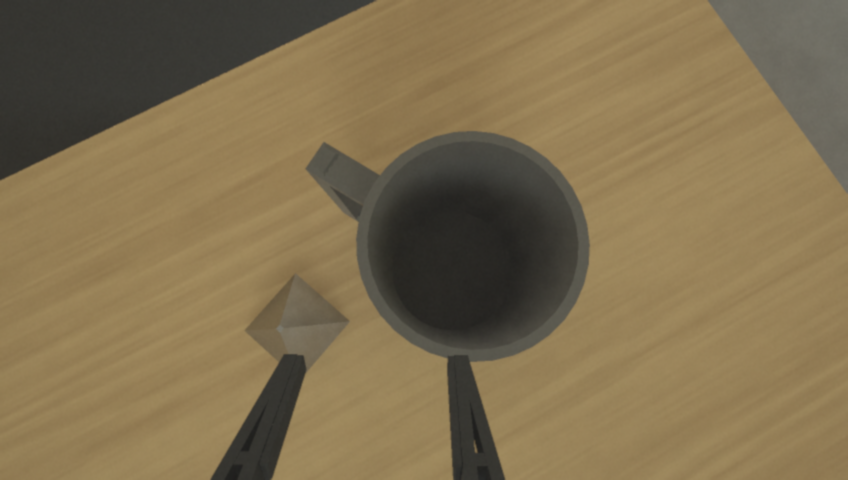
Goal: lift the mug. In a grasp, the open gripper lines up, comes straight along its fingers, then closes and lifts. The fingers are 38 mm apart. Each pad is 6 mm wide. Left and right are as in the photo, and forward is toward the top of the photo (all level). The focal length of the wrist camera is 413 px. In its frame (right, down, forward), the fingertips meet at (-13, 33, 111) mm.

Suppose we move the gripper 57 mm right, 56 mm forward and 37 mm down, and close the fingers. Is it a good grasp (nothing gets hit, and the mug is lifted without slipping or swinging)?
Yes.

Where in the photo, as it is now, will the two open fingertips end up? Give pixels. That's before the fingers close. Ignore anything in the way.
(491, 194) and (592, 195)
